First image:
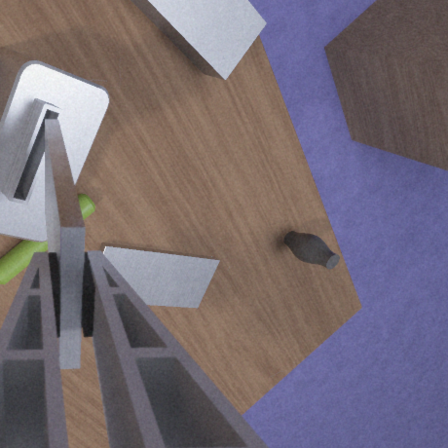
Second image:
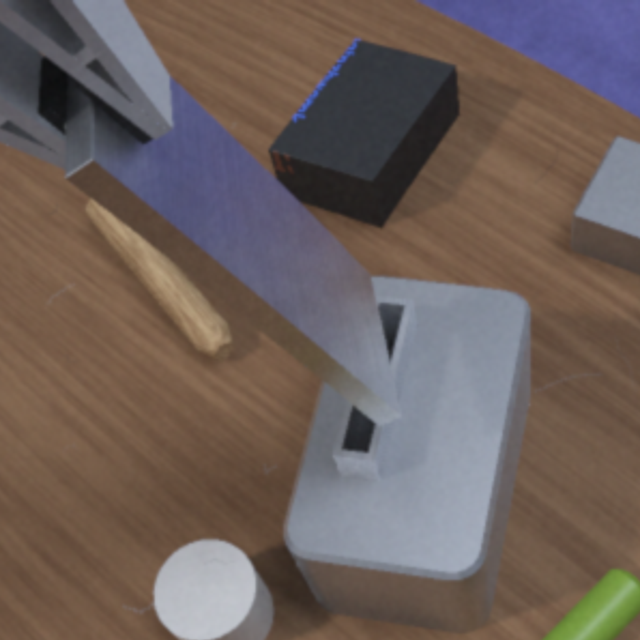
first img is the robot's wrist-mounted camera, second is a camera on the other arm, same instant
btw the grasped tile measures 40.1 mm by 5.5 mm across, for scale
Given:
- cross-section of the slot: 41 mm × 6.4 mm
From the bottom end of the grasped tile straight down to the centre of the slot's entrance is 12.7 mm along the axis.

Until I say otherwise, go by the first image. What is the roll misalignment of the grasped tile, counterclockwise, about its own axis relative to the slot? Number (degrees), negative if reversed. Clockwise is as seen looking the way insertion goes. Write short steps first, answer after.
Across its tip, its midline runs from [44, 167] to [58, 167]
Matched to the slot, that would run from [45, 164] to [57, 169]
So it's rolled about 23° counterclockwise
Answer: 23
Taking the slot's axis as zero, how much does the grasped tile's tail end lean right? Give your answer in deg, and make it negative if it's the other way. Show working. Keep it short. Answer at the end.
Tip at [51, 167]
50 mm back along its center line: [58, 217]
If it were straight, that would be at [112, 216]
The difference has a component of 49.7 px left
At about 2.76 px/mm, that's 49.7 / 2.76 = 18.0 mm
Its tail end leans asin(18.0 / 50) = 21° that way, so its tip points right
Answer: -21
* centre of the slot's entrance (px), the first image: [35, 156]
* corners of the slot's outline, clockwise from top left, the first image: [46, 108], [59, 113], [25, 200], [12, 197]
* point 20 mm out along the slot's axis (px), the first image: [54, 171]
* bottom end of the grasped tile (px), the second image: [375, 347]
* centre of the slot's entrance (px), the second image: [374, 374]
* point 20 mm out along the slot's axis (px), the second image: [362, 328]
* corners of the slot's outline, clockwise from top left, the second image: [379, 302], [405, 305], [368, 453], [341, 449]
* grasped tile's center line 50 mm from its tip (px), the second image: [250, 234]
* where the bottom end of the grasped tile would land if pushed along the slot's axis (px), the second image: [381, 376]
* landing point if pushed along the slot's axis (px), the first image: [39, 157]
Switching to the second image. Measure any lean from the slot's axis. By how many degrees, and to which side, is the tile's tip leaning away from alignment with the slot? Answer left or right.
21 degrees, right
